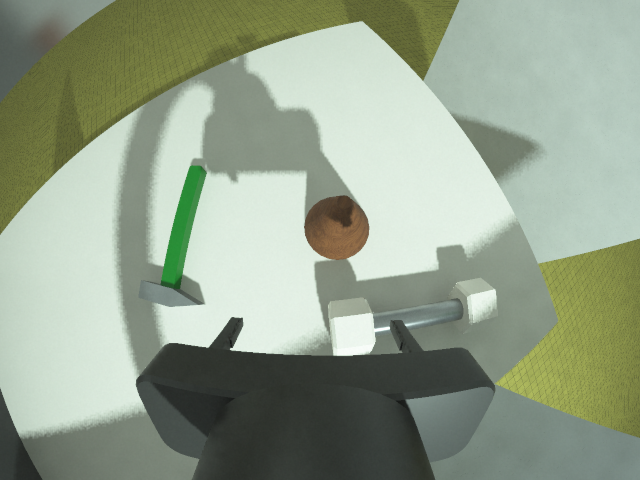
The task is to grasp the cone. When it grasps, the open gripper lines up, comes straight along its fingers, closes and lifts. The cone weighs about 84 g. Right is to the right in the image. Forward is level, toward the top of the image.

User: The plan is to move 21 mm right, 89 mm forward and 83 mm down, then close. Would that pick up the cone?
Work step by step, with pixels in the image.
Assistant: Open fingertips: [291, 219] and [385, 221]
Their height above the table: 43 mm
Way in: clear.
The fingers overlap it by 25 mm from their tips.
Width at the pads: 39 mm
Once gripped, the pads press on it about 20° from head-on.
Weight: about 84 g
Center of mass: [338, 221]
The pads can hold that.
Answer: Yes.

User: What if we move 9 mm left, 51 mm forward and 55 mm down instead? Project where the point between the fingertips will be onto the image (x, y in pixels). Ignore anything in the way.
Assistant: [305, 255]

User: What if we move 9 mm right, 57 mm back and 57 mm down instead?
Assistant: [327, 383]
